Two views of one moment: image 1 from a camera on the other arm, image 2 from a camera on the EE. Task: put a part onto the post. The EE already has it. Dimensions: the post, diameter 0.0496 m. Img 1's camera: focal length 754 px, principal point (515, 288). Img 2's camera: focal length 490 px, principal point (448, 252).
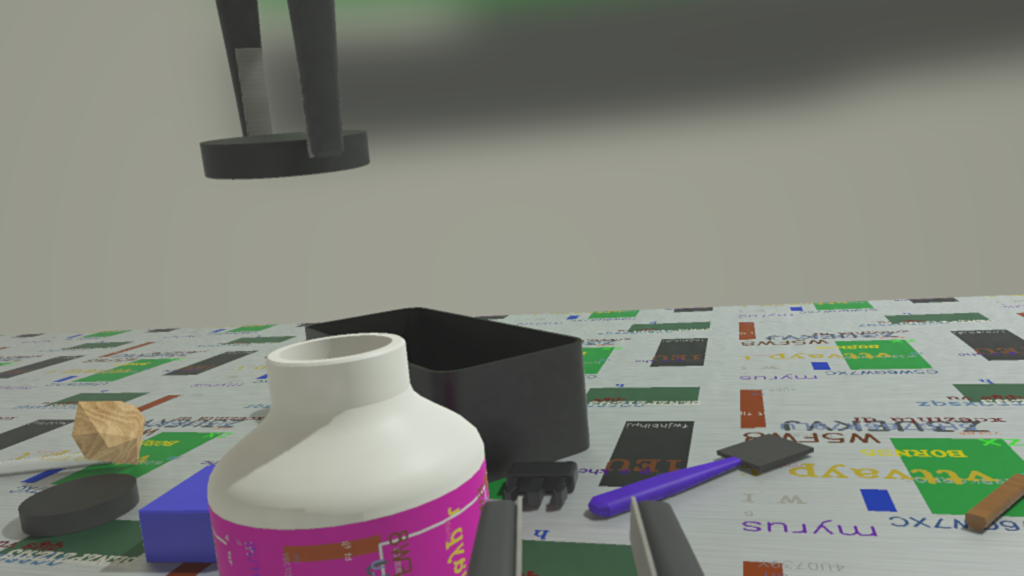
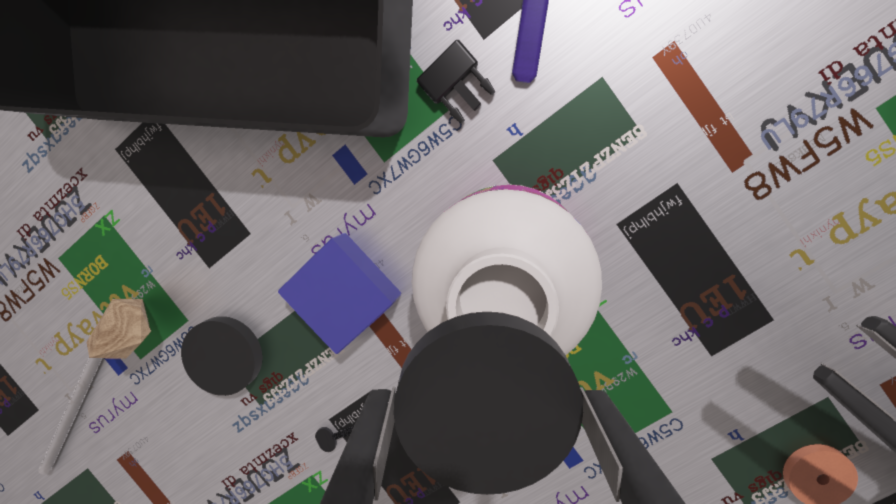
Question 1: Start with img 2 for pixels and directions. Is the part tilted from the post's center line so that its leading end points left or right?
Left
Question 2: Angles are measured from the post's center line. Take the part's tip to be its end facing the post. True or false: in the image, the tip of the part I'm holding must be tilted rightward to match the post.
True
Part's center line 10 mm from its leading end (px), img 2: (487, 411)
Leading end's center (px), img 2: (485, 394)
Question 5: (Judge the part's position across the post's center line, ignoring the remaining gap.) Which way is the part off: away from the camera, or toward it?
away
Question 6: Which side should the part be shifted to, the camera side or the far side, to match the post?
The camera side, 8.1 mm.
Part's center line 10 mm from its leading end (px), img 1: (285, 139)
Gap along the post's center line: 64.7 mm
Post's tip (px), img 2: (501, 309)
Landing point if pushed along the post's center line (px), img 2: (495, 326)
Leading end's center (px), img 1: (289, 169)
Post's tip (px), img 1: (336, 346)
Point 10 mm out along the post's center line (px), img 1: (332, 319)
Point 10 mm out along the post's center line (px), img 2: (500, 316)
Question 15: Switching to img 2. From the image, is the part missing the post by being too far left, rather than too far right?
Yes
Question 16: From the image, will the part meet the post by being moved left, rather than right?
No
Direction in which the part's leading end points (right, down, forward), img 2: [0.01, -0.24, 0.97]
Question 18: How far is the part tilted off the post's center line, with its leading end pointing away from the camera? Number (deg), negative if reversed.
-2.3
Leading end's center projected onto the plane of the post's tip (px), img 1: (312, 350)
